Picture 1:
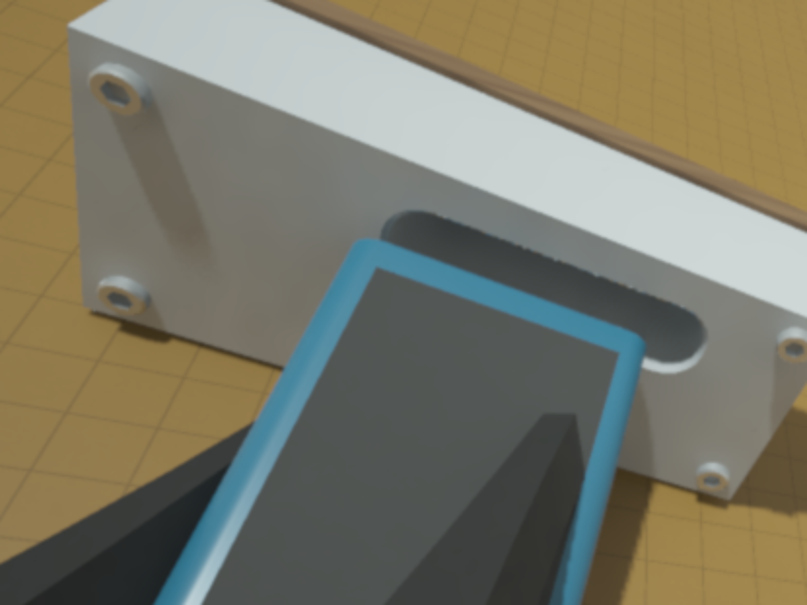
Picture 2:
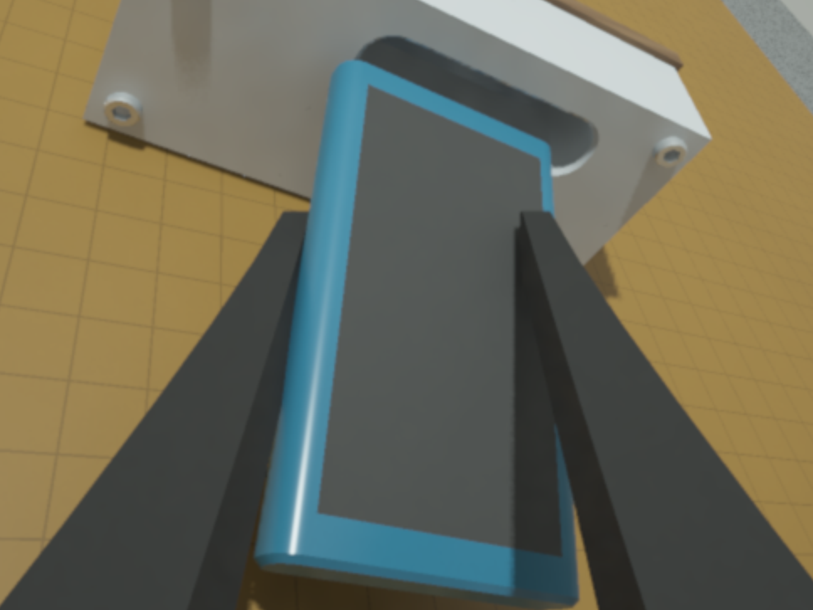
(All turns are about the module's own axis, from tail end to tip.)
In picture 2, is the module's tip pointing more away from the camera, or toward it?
Away
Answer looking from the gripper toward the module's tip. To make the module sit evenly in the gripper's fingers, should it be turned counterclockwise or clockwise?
Counterclockwise
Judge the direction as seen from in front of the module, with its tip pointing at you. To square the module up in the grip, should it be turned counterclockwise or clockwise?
Clockwise
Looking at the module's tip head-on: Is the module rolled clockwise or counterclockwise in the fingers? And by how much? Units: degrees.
Counterclockwise, 30°
